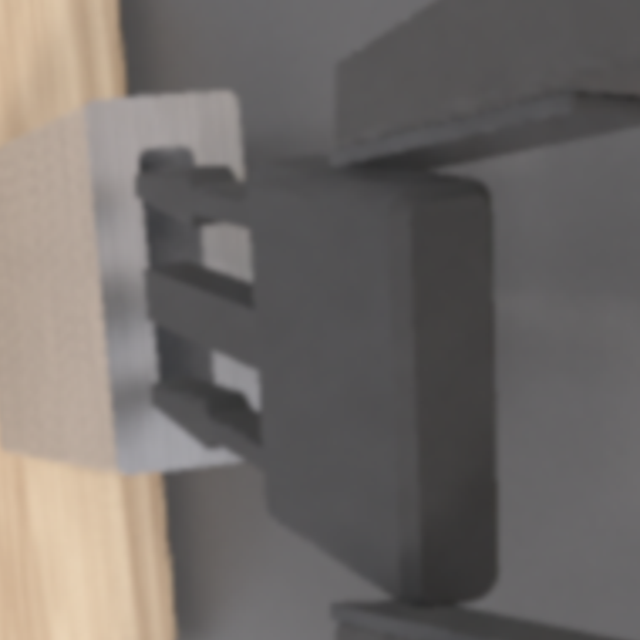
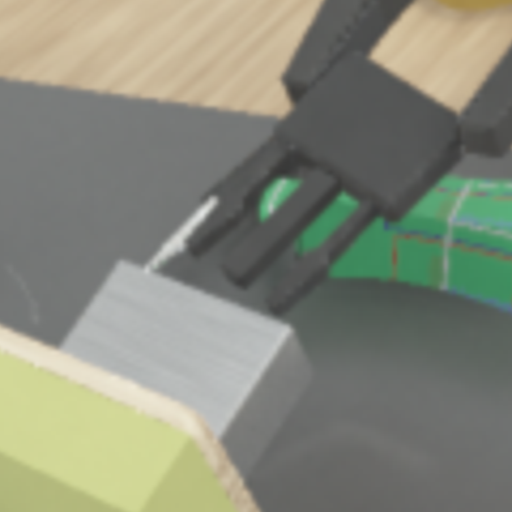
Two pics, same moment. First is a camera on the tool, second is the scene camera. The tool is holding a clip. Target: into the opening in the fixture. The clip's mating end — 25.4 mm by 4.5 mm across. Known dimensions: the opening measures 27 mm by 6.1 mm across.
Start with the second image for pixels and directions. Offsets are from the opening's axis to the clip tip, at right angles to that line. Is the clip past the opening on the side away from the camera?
No
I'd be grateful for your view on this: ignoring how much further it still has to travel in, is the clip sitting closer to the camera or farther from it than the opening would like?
closer
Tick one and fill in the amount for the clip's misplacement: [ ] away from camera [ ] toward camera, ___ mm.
Toward camera, 3.7 mm
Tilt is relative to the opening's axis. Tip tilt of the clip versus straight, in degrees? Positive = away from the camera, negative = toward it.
+7°
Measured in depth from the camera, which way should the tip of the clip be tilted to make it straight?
Toward the camera
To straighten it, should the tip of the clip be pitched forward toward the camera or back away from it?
The tip should be pitched forward toward the camera.
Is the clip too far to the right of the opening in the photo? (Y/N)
N
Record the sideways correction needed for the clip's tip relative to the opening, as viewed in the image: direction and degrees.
Right, 10°
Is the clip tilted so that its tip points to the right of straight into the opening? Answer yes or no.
no
